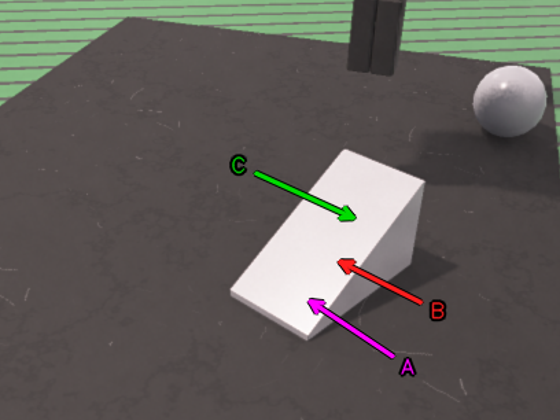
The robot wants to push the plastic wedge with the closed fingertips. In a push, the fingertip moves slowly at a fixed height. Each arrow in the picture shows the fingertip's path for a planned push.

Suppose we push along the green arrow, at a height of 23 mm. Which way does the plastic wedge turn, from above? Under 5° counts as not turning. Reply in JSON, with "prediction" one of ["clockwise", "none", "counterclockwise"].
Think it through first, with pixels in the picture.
The push goes from [256, 173] to [352, 217].
In the picture, it goes mostly right.
The center of mass is at [341, 241]. Projected to the push's height, it's at [343, 225].
The push's line passes above the center of mass.
Pushing right, above the center of mass, turns it clockwise.
Answer: {"prediction": "clockwise"}
